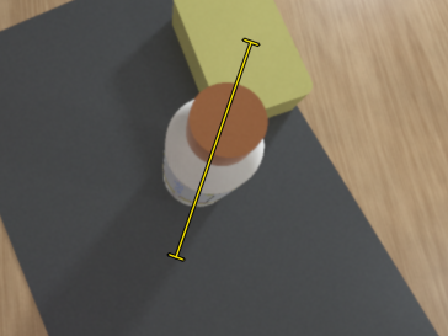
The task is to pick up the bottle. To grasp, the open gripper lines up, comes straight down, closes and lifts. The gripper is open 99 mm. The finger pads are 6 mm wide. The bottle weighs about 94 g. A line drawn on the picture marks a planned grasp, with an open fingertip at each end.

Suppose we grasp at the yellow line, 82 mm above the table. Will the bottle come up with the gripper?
Yes.
